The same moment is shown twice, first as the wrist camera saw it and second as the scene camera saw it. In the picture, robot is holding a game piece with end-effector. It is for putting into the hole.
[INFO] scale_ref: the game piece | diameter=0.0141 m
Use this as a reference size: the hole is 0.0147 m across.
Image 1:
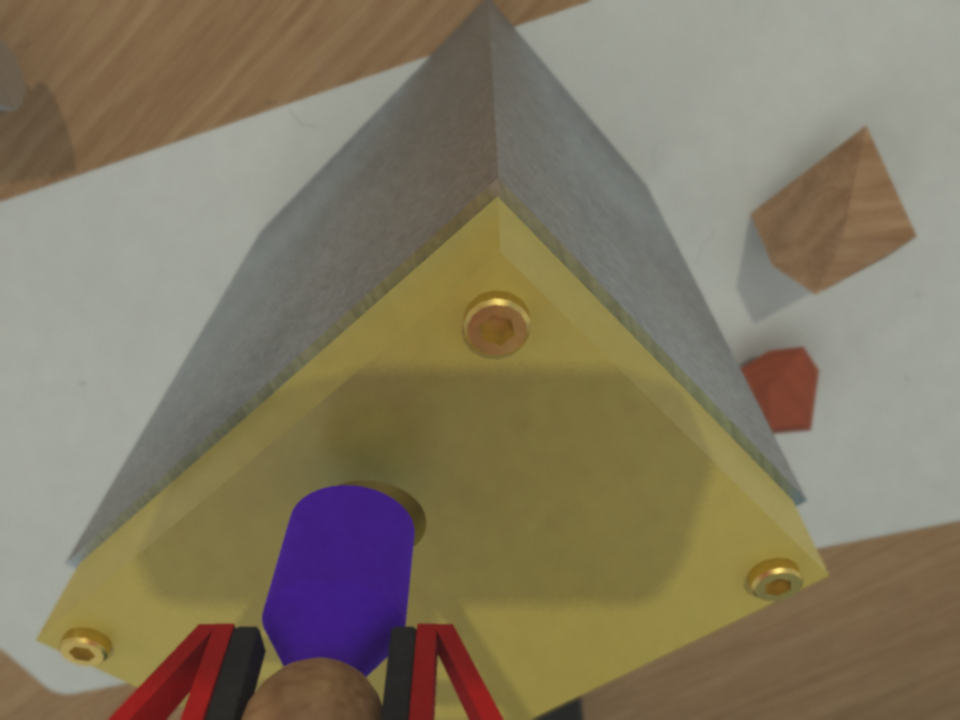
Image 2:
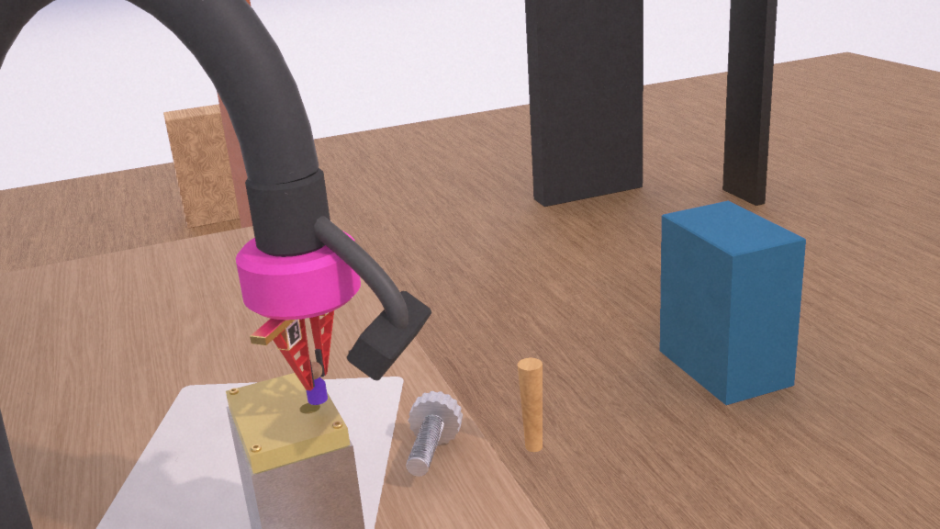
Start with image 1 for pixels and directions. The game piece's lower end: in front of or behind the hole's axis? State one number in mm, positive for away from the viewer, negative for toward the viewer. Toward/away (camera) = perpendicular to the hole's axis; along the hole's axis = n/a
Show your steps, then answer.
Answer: Image 1: leading end at (352, 526), hole at (369, 521)
Image 2: leading end at (317, 399), hole at (309, 408)
Let g be the gap along the axis, d the offset away from image 1's camera, and s the offset to the right in image 1
s ≈ -1.9 mm
In image 1 it looks 0.8 mm out along the axis: 0.75 g + 0.67 d + 0.01 s = 0.8
In image 2 it looks 6.4 mm across the axis (right is positive): -0.7 d - 0.72 s = 6.4
Solving: g = 7.5 mm, d = -7.2 mm
Answer: -7.2
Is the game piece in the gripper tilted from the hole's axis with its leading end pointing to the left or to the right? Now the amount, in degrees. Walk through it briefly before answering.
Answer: Leading end at (352, 526)
20 mm back along its center line: (321, 694)
If it were straight, that would be at (321, 694)
The difference has a component of 0.0 px to the left
At about 11.1 px/mm, that's 0.0 / 11.1 = 0.0 mm
Its tail end leans asin(0.0 / 20) = 0° that way
Answer: 0 degrees
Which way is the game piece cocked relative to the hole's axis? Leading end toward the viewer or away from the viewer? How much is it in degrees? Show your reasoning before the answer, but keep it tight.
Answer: If it were straight, the game piece would be seen about 49° from end-on
It's seen about 49° from end-on
Its tail end leans 49 - 49 = 0°
Answer: 0 degrees
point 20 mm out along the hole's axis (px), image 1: (345, 664)
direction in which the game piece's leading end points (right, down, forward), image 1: [0.00, -0.57, 0.82]
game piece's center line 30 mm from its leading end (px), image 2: (312, 362)
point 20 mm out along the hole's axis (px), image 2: (305, 383)
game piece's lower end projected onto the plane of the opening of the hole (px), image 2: (319, 409)
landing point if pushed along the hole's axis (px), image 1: (361, 479)
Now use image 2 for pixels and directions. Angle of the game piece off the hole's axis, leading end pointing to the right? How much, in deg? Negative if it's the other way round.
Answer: 0
